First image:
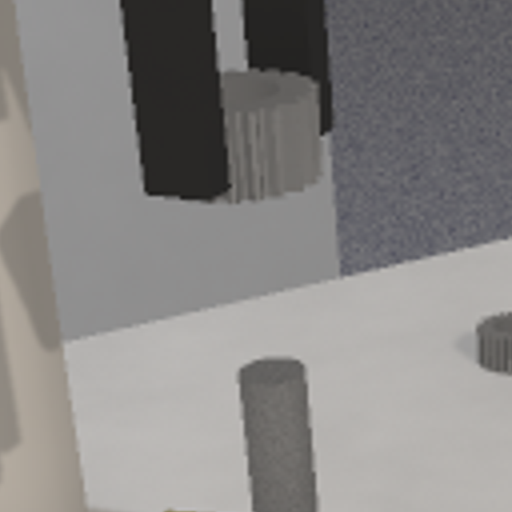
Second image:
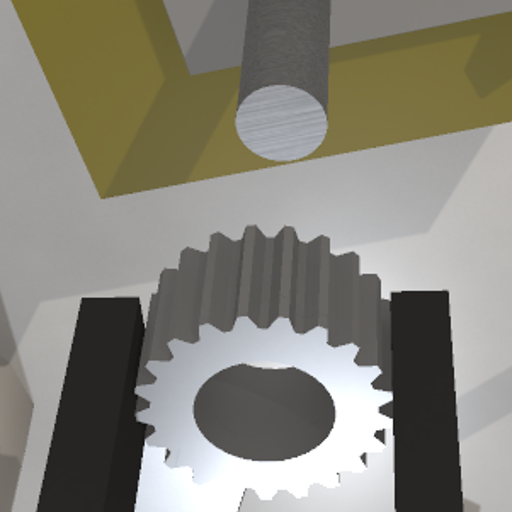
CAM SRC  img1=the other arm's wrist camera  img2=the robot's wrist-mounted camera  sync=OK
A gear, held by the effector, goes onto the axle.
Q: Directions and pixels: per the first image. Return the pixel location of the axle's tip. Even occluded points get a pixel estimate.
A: [271, 371]

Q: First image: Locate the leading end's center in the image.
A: [241, 177]

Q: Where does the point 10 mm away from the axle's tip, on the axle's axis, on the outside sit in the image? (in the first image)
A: [266, 318]

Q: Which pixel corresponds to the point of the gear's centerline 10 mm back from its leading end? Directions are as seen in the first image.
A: [237, 119]

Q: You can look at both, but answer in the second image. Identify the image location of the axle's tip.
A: [281, 123]

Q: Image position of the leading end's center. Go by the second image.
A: [271, 320]

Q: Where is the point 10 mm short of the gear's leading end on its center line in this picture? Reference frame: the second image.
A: [266, 382]

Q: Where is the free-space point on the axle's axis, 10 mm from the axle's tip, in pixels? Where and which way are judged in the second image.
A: [278, 170]

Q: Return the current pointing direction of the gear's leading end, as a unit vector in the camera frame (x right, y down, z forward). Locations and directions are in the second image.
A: [0.00, -0.67, 0.74]

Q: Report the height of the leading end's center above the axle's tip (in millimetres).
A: 35.4 mm

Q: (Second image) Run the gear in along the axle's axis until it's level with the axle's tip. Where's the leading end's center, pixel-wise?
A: [283, 136]

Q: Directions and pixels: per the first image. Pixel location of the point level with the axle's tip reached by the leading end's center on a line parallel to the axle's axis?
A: [261, 369]

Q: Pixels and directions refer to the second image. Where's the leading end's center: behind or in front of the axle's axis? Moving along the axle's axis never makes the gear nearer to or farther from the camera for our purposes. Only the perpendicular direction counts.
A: behind

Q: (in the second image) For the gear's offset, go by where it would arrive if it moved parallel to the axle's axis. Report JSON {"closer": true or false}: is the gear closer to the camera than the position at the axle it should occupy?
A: {"closer": false}
